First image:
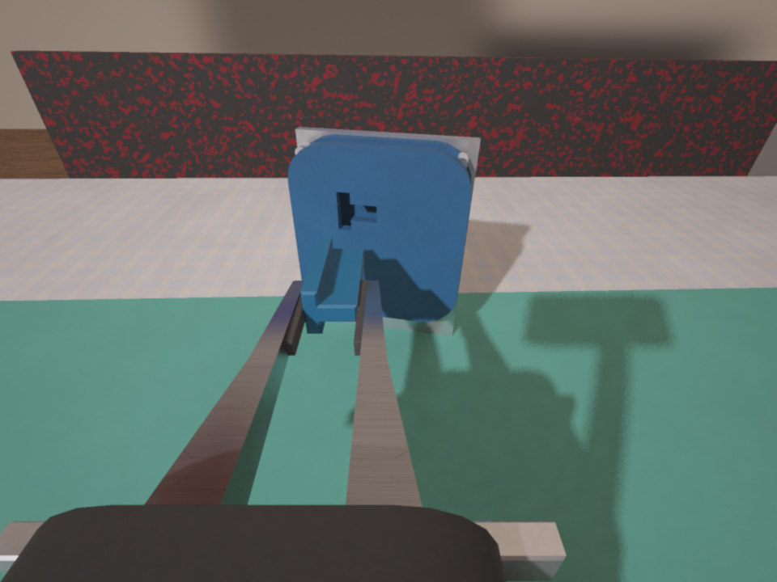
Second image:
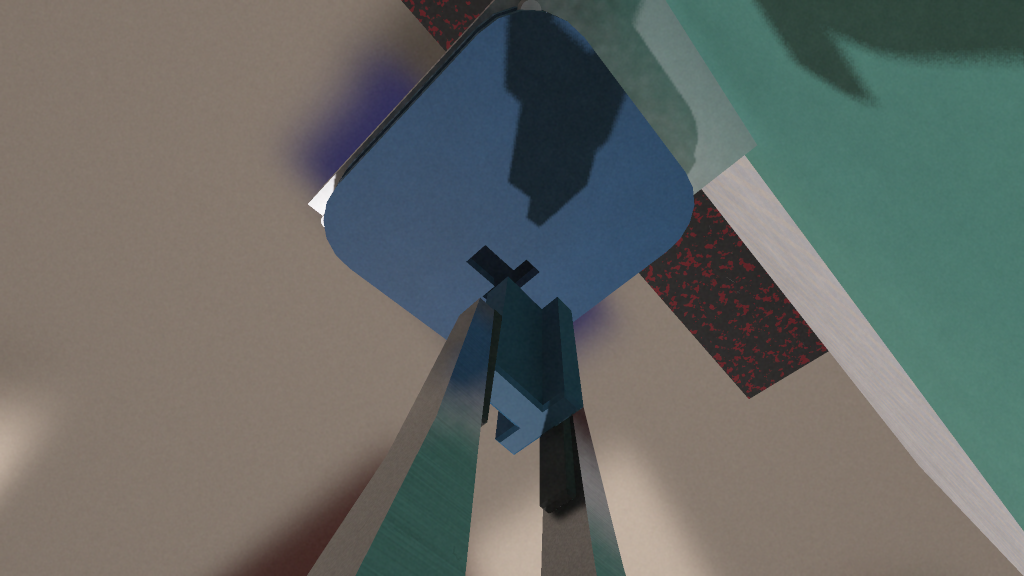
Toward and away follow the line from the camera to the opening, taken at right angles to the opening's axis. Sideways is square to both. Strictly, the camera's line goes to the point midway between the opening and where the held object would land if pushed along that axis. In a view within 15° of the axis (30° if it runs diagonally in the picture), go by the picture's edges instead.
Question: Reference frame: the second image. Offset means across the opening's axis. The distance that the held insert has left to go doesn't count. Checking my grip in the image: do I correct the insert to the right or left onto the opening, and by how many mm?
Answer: Left, 5.3 mm
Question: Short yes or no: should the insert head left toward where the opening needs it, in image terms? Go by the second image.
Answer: Yes
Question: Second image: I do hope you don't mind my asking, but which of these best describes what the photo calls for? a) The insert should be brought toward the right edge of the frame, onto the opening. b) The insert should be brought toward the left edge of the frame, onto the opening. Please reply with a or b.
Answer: b
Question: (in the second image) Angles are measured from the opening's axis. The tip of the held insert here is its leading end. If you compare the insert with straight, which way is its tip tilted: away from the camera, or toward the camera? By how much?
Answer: Away from the camera, 8 degrees
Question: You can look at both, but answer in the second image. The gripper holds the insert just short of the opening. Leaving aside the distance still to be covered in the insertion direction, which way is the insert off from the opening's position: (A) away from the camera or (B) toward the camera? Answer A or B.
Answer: B
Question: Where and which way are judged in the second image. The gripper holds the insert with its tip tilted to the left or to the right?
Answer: The tip is tilted to the right.
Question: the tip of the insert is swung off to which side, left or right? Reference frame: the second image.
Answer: right
